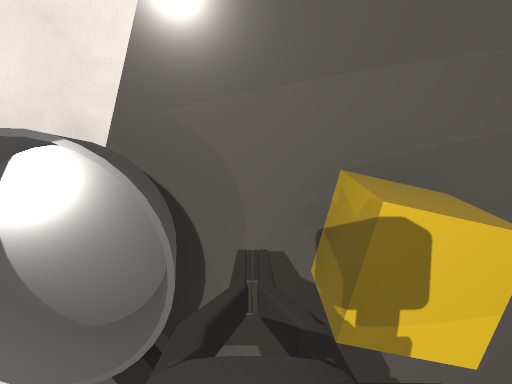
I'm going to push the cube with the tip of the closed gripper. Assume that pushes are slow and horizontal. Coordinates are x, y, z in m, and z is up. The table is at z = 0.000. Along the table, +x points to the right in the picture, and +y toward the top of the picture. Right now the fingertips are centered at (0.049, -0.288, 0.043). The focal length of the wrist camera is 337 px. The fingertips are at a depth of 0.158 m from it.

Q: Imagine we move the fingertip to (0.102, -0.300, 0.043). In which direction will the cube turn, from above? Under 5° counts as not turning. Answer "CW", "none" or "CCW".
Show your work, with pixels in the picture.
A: The push goes from (252, 263) to (364, 286).
In the picture, it goes mostly right.
The center of mass is at (400, 257). Projected to the push's height, it's at (410, 267).
The push's line passes below the center of mass.
Pushing right, below the center of mass, turns it counterclockwise.
Answer: CCW
